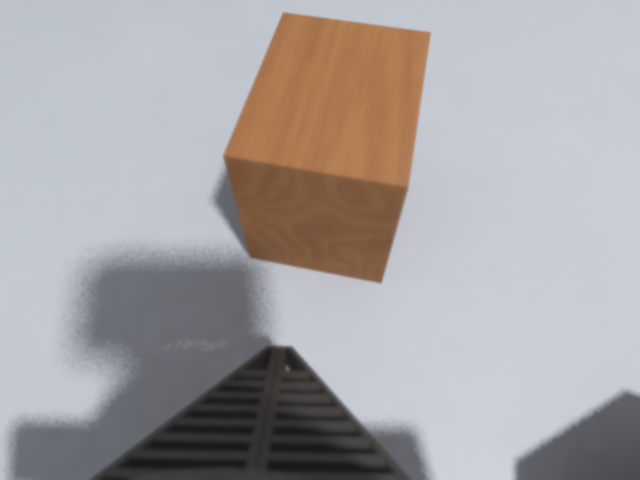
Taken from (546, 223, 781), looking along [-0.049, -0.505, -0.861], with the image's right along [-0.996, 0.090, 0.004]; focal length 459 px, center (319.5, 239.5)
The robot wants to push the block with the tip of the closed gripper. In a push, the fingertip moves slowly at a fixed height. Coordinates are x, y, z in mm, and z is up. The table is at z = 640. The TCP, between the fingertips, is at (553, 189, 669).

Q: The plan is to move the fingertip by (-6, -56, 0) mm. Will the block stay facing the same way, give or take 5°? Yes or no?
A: No

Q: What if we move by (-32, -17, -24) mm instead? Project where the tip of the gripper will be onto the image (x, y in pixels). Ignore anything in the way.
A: (384, 315)

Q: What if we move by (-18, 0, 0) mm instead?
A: (351, 348)

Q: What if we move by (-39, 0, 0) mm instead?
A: (435, 341)

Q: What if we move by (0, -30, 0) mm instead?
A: (275, 250)

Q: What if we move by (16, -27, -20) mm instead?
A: (229, 294)

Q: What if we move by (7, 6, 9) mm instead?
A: (248, 372)
